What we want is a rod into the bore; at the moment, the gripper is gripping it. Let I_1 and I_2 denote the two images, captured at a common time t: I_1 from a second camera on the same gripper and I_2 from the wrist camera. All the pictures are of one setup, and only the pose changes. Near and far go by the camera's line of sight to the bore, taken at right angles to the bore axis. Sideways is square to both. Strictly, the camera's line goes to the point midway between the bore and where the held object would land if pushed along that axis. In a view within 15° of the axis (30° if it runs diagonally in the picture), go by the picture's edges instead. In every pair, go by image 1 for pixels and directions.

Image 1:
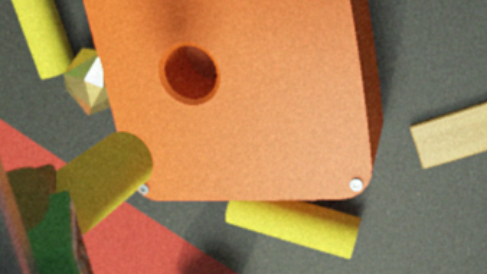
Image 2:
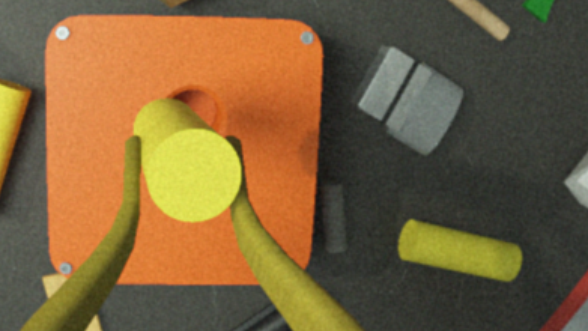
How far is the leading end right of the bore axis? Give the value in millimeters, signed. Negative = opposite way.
-0.2
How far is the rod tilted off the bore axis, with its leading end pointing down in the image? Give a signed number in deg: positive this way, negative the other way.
4

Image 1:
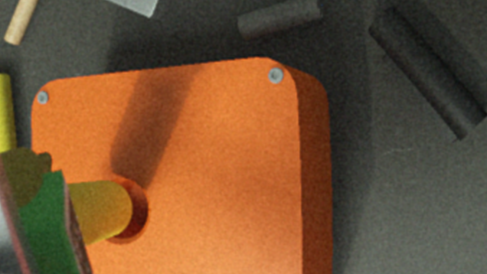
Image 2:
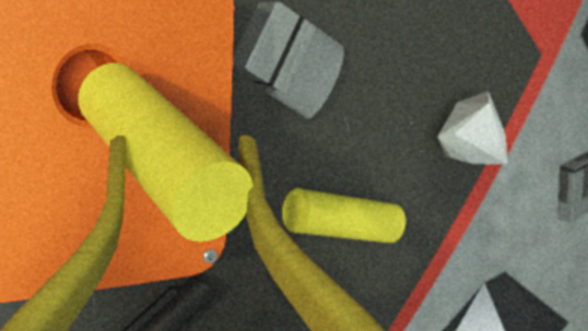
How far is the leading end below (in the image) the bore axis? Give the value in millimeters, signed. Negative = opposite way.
-0.9
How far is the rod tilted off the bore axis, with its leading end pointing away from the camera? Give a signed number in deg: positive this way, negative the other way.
16

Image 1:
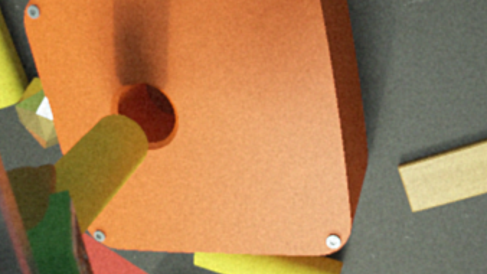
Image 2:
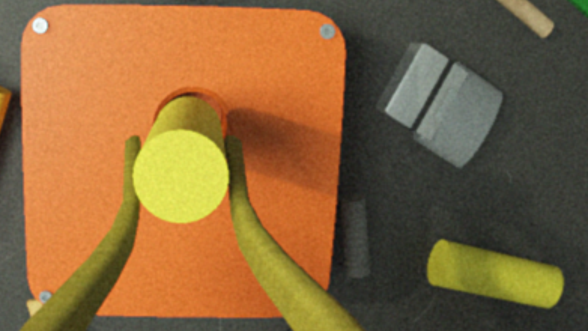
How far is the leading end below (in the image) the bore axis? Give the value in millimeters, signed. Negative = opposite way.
0.7

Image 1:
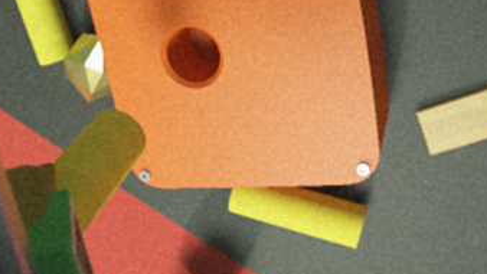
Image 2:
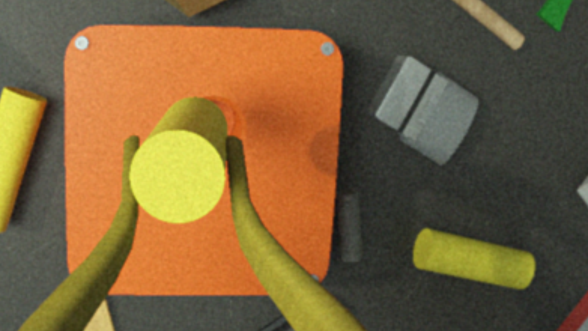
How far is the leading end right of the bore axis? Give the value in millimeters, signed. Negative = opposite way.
-4.1
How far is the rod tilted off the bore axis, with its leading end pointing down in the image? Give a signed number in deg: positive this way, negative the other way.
-7

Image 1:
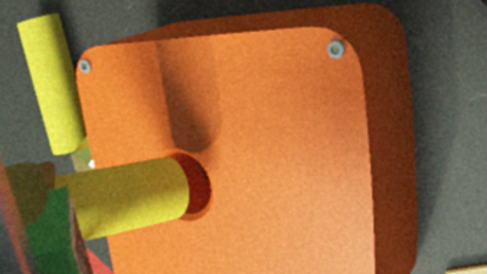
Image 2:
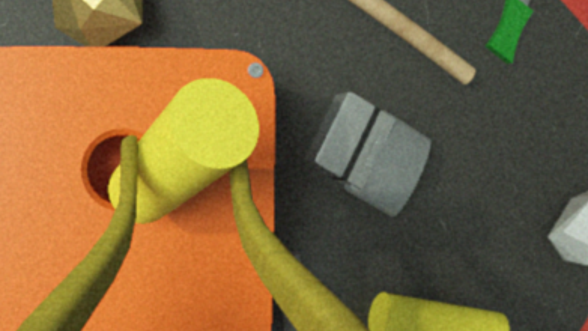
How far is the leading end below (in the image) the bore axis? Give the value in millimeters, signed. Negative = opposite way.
-1.2
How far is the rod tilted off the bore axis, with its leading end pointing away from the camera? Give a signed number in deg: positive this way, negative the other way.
-10

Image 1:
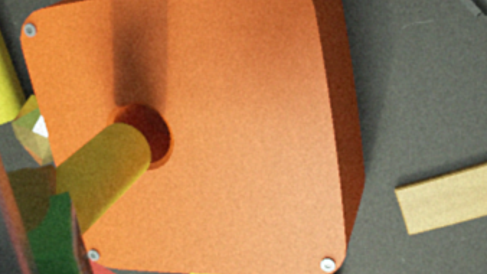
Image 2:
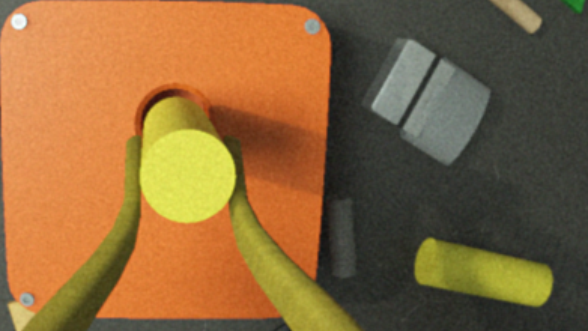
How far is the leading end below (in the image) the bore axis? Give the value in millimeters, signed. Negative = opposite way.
0.0
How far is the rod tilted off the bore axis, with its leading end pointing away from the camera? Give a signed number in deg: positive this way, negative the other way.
0
